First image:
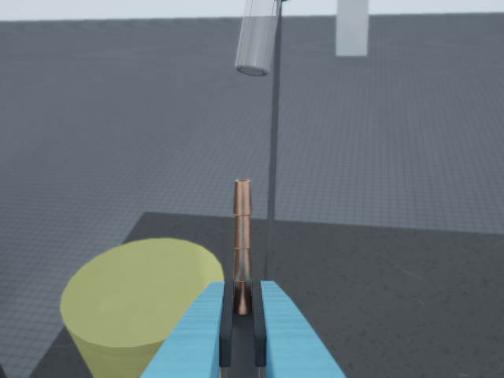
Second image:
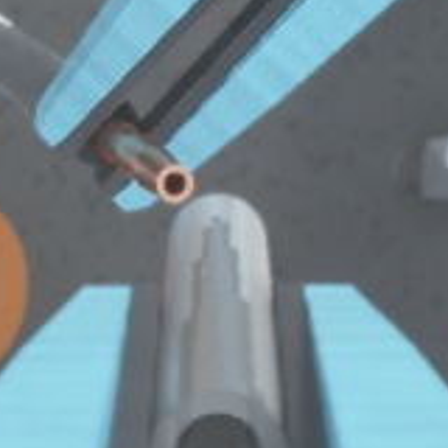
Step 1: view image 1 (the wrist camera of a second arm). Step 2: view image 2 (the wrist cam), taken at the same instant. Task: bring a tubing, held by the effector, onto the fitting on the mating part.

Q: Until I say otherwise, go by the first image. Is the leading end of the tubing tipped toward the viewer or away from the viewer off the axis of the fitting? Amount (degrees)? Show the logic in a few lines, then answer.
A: Leading end at (251, 71)
10 mm back along its center line: (259, 25)
If it were straight, that would be at (251, 21)
The difference has a component of 1.3 px away from the viewer
At about 0.6 px/mm, that's 1.3 / 0.6 = 2.2 mm
Its rear end leans asin(2.2 / 10) = 13° that way, so its leading end points toward the viewer
So: toward, 13°

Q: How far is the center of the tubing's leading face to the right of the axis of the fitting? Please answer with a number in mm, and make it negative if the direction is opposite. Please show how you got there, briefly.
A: Leading end at (251, 71), fitting at (242, 180)
Gap along the axis ≈ 22.8 mm
Pushed straight on, it lands at (251, 179)
Its miss has a component of 8.8 px to the right
Scale that way ≈ 4.65 px/mm
Offset = 8.8 / 4.65 = 1.9 mm
So: 1.9

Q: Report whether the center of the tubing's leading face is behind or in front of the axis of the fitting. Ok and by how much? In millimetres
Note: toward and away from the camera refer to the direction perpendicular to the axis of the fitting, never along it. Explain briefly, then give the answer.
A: The first image: leading end at (251, 71), fitting at (242, 180)
The second image: leading end at (217, 240), fitting at (175, 183)
Let g be the gap along the axis, d the offset away from the first image's camera, and s the offset to the right in the first image
s ≈ 1.9 mm
In the first image it looks 22.7 mm out along the axis: 0.98 g + 0.17 d = 22.7
In the second image it looks 1.5 mm across the axis (down is positive): 1.0 d - 0.09 s = 1.5
Solving: g = 22.9 mm, d = 1.7 mm
So: behind, 1.7 mm

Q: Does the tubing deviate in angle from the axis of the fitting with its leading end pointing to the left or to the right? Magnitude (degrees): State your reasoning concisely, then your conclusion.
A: Leading end at (251, 71)
10 mm back along its center line: (259, 25)
If it were straight, that would be at (251, 21)
The difference has a component of 7.8 px to the right
At about 4.83 px/mm, that's 7.8 / 4.83 = 1.6 mm
Its rear end leans asin(1.6 / 10) = 9° that way, so its leading end points to the left
So: left, 9°

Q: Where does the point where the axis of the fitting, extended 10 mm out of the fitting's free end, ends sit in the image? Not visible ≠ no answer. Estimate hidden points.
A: (242, 133)

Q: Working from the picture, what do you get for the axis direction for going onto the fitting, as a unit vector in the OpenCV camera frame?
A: [0.00, 0.98, 0.18]

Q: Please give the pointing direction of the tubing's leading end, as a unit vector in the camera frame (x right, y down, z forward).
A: [-0.16, 0.99, -0.04]

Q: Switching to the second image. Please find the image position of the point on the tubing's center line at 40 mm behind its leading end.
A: (218, 440)

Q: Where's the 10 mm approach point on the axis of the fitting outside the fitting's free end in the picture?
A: (205, 206)

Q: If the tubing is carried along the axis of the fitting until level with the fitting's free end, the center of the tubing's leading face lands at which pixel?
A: (146, 184)

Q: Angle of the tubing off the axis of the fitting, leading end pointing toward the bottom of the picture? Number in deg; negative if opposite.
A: -3

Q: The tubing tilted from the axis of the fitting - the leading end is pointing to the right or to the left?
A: right

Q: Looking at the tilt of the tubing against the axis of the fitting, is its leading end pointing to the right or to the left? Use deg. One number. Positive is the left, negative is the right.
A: -15
